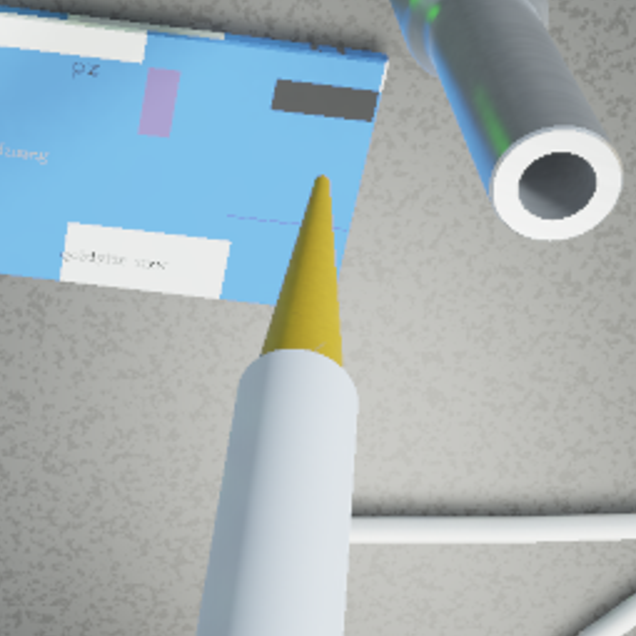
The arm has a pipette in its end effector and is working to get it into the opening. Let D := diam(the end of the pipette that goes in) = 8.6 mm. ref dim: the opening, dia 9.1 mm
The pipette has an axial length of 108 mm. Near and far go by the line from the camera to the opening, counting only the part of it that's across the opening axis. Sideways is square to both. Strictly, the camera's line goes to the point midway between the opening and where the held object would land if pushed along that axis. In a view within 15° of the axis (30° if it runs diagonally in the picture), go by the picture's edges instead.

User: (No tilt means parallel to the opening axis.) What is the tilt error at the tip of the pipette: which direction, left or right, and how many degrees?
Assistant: Right, 9.6°
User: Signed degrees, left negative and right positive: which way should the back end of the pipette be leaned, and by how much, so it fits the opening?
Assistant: +9.6°
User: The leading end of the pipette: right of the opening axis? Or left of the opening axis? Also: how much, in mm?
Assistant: 25 mm left
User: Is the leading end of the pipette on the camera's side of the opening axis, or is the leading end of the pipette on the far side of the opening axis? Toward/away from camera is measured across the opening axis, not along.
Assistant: camera's side
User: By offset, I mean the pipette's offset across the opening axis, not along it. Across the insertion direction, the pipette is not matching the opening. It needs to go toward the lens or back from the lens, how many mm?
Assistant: Back from the lens, 12 mm.
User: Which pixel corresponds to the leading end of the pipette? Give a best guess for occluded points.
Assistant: [322, 181]
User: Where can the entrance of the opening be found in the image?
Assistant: [557, 186]
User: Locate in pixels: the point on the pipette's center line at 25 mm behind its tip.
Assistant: [307, 309]
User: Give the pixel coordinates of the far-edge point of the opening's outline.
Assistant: [567, 217]
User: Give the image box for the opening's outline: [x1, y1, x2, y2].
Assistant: [517, 151, 597, 220]
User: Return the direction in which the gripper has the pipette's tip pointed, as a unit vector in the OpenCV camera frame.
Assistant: [0.18, -0.42, 0.89]
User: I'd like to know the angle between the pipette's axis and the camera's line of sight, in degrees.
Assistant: 30.6
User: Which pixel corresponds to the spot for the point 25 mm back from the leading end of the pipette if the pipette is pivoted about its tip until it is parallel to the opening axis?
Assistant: [352, 310]
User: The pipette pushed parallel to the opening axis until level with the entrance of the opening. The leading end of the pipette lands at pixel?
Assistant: [320, 173]
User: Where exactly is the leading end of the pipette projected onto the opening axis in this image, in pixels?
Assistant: [561, 194]
